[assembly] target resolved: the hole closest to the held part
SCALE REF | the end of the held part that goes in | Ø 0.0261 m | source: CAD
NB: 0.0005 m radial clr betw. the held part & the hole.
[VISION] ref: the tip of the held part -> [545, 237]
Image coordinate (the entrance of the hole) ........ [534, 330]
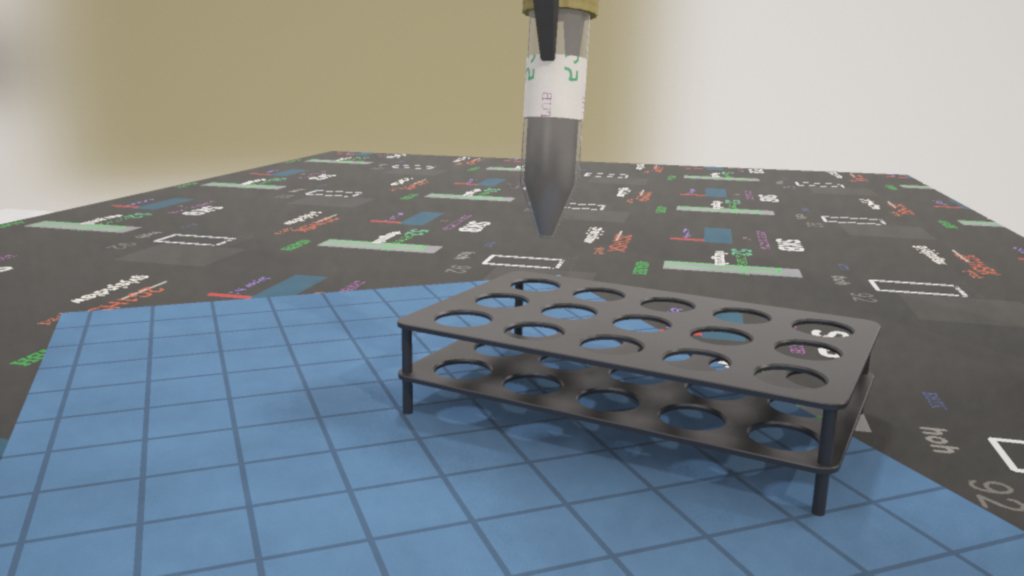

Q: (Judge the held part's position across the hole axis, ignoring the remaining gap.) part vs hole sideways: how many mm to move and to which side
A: 4.2 mm, left
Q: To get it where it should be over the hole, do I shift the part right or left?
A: left
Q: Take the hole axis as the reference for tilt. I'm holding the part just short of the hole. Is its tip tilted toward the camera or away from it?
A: Toward the camera.
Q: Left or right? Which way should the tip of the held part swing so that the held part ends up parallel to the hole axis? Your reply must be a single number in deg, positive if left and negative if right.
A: -2
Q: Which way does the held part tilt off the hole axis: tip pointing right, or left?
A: left
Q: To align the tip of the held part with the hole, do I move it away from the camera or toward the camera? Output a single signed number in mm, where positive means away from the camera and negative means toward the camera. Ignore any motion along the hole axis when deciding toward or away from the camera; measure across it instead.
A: -0.9
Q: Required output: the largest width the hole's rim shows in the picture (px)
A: 59
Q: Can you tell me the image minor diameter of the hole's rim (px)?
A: 18
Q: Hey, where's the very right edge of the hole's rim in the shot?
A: [563, 331]
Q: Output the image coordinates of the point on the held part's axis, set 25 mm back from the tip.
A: [549, 180]
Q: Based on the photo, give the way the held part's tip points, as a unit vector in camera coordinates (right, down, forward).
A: [-0.06, 0.99, 0.12]
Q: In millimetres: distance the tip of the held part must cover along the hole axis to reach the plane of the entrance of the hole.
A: 43.1 mm
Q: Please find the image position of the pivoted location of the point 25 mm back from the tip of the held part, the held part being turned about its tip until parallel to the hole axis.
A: [547, 181]
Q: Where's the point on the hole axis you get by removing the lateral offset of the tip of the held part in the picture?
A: [536, 237]
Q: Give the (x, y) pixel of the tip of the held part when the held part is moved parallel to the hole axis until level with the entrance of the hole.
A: [543, 330]
